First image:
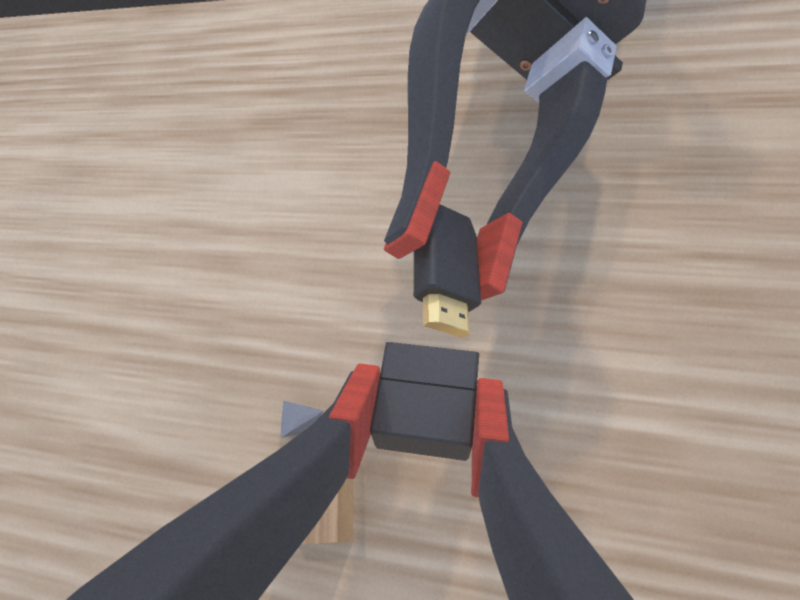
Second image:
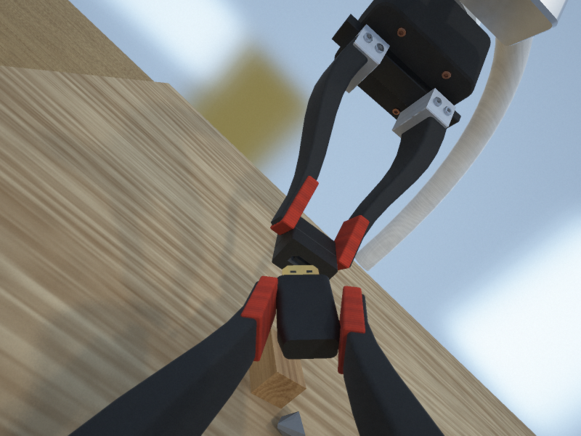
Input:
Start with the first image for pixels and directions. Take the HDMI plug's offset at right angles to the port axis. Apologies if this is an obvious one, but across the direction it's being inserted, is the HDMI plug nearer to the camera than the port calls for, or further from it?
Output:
nearer
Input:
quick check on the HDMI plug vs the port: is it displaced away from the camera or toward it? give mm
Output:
toward the camera, 2.2 mm
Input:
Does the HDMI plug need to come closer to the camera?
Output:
No.
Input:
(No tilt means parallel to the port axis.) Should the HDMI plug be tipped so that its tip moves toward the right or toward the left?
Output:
Its tip should move toward the left.
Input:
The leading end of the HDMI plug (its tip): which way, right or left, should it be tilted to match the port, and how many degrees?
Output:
Left, 7°
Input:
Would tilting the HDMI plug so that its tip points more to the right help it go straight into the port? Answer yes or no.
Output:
no
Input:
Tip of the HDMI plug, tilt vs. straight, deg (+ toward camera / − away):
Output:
-2°
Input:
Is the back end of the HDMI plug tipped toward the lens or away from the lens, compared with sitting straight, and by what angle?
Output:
Toward the lens, 2°
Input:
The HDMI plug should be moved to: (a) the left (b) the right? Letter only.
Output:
a
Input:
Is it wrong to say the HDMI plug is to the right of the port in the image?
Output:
No
